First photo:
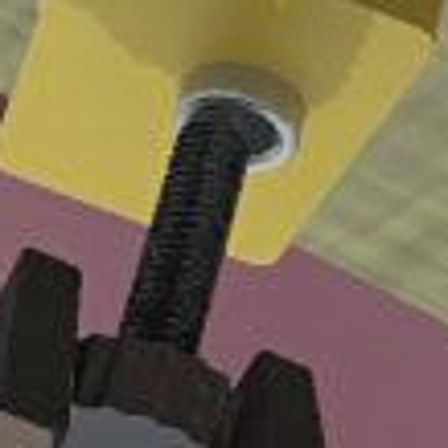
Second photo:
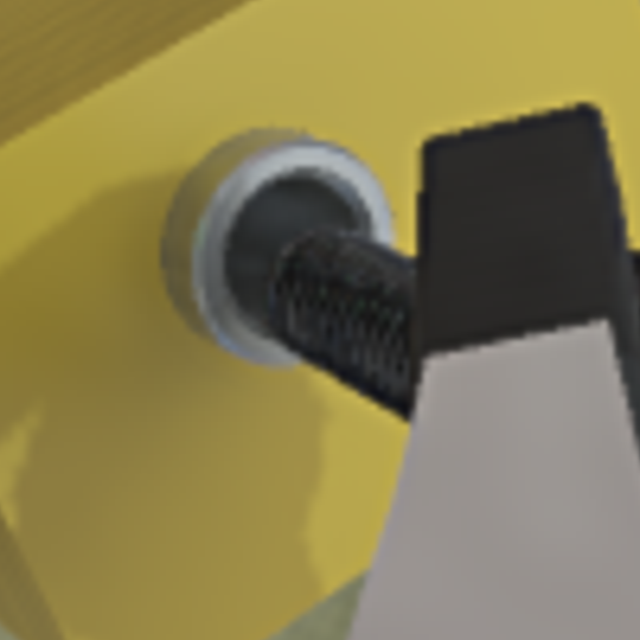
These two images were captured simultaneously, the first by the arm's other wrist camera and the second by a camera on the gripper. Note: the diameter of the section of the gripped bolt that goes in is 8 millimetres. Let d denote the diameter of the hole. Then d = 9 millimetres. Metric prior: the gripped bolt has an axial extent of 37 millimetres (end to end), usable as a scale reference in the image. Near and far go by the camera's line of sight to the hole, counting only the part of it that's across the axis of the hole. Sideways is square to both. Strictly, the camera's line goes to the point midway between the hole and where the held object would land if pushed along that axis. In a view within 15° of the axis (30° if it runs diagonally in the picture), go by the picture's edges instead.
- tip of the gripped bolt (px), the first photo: (214, 141)
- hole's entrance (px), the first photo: (234, 134)
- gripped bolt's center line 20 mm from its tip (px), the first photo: (169, 301)
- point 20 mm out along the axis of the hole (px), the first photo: (186, 297)
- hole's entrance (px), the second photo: (298, 255)
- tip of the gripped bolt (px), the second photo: (321, 290)
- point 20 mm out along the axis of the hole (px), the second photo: (496, 340)
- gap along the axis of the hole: 1.8 mm
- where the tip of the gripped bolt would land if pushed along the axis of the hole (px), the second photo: (305, 283)
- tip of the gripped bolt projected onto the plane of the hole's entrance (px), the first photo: (219, 127)

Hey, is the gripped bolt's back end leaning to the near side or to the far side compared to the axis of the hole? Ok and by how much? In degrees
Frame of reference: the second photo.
2° to the near side

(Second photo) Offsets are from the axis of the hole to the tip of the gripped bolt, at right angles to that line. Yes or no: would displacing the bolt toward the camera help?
Yes
